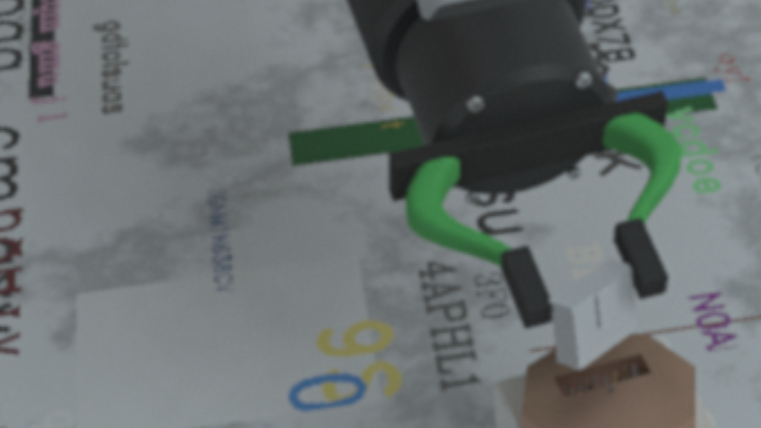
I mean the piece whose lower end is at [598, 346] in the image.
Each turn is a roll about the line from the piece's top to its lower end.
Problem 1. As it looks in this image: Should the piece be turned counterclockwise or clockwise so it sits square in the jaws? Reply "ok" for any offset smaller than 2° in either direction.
Clockwise
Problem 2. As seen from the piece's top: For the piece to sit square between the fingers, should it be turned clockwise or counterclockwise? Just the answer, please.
Clockwise
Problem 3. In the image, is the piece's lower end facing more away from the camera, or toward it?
Away
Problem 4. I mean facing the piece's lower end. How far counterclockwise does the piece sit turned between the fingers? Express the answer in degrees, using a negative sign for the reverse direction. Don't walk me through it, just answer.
-31
